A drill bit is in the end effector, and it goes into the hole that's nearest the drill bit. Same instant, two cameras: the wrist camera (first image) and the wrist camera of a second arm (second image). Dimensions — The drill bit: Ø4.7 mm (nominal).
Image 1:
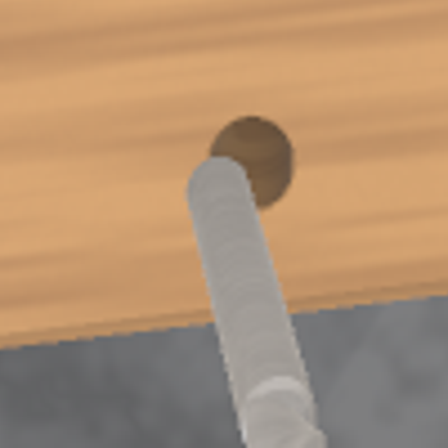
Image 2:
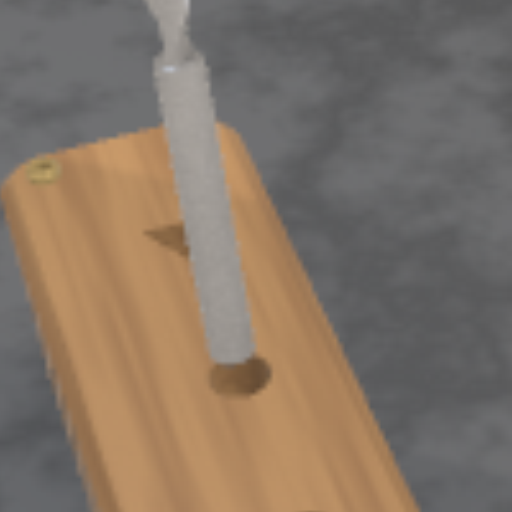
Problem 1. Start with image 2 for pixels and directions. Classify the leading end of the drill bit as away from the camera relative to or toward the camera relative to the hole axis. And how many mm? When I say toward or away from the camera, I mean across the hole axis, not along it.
2.5 mm toward
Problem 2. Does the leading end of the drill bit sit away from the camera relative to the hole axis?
No
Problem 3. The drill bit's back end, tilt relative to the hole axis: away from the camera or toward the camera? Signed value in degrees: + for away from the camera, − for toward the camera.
9
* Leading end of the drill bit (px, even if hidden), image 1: [217, 188]
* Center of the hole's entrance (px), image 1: [251, 164]
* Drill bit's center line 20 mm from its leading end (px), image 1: [252, 321]
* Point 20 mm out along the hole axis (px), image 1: [243, 291]
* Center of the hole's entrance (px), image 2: [239, 374]
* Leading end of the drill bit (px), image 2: [233, 354]
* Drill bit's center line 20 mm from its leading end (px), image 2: [200, 179]
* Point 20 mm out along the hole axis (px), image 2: [212, 223]
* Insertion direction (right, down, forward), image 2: [0.06, 0.69, 0.72]
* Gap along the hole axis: 5.1 mm
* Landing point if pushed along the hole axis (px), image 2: [239, 391]
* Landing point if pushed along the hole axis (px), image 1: [219, 158]
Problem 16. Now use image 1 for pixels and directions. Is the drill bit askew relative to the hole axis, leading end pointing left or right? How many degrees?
9 deg left
